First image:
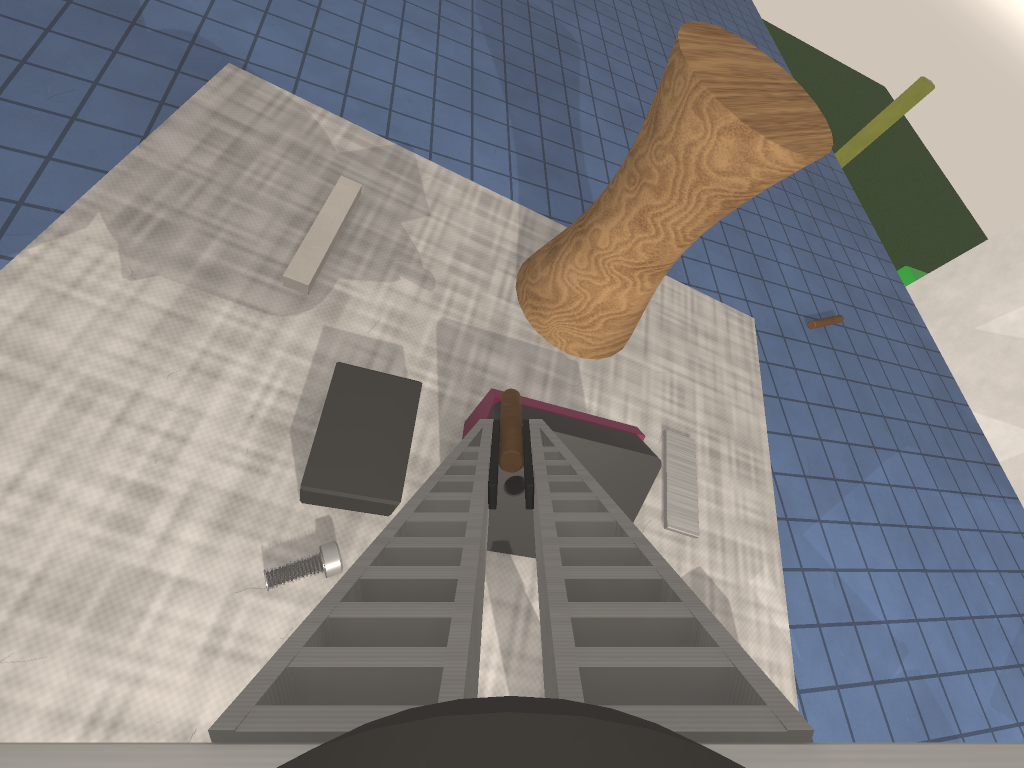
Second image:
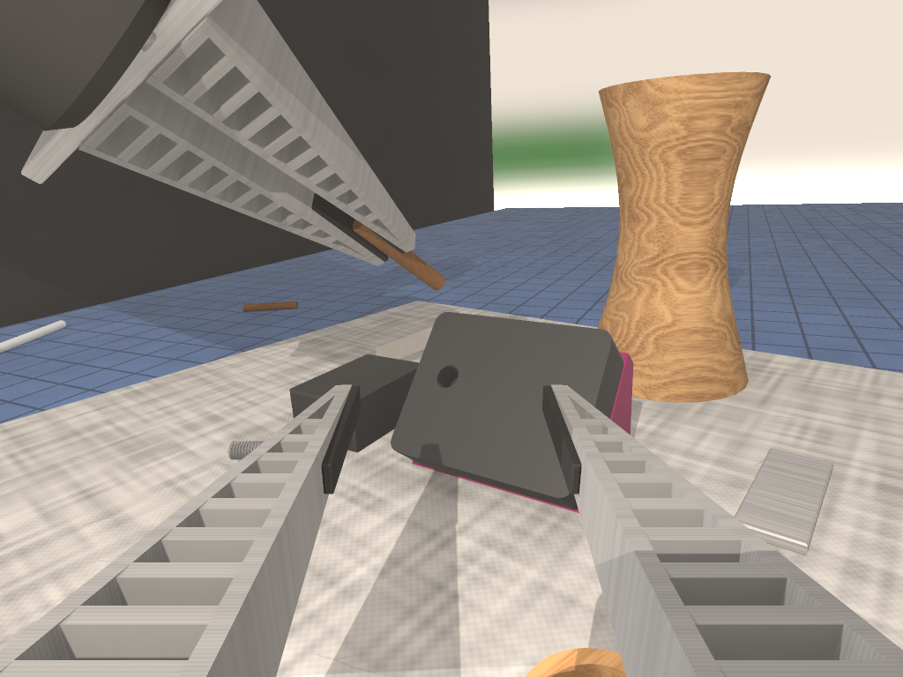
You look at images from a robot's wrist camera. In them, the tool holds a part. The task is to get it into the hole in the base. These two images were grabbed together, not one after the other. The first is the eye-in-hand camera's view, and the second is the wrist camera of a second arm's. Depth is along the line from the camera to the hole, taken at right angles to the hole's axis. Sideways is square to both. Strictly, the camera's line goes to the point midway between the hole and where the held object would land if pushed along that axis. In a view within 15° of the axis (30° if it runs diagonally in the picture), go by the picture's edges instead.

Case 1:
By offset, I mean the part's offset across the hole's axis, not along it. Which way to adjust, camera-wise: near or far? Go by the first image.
Far.
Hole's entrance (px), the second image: (447, 376)
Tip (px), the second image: (439, 283)
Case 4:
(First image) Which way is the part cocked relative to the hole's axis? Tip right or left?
Right
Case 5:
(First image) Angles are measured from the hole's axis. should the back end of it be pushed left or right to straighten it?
right
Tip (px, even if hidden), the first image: (511, 397)
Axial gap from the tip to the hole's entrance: 3.8 mm
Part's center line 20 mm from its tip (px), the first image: (511, 420)
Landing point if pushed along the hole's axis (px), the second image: (443, 288)
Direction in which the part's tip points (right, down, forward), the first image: [0.00, -0.34, 0.94]
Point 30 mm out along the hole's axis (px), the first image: (532, 535)
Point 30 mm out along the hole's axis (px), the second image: (407, 343)
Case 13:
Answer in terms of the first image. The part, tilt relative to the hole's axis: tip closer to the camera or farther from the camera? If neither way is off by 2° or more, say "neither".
Farther
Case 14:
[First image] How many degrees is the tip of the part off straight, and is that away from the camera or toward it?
5°, away from the camera
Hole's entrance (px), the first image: (515, 486)
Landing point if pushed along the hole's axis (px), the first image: (509, 393)
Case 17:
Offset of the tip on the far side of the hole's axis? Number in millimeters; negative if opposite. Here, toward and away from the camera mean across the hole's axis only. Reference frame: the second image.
32.5
